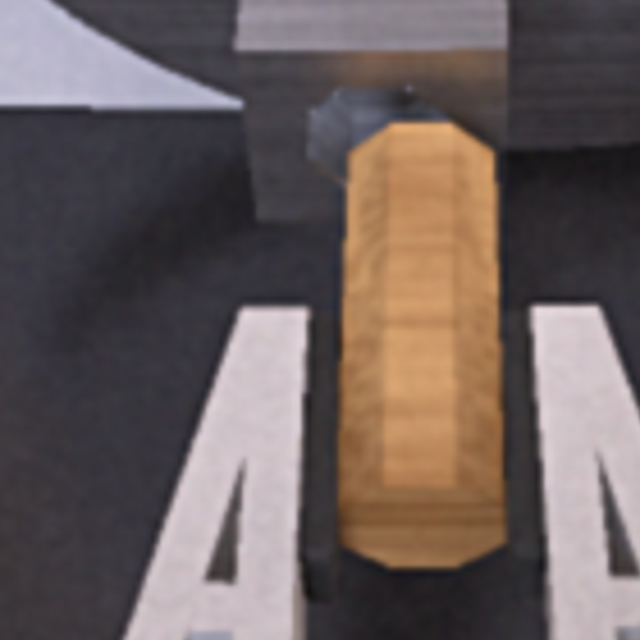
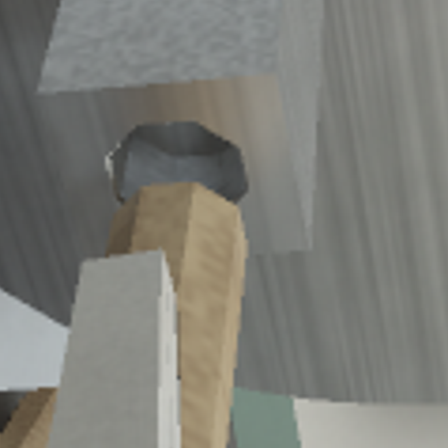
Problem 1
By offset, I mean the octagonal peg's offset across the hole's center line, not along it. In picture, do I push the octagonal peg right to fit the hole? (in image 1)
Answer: No
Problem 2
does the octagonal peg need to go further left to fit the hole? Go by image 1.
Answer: yes
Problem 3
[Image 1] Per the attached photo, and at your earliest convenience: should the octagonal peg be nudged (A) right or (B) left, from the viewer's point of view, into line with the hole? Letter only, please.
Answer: B
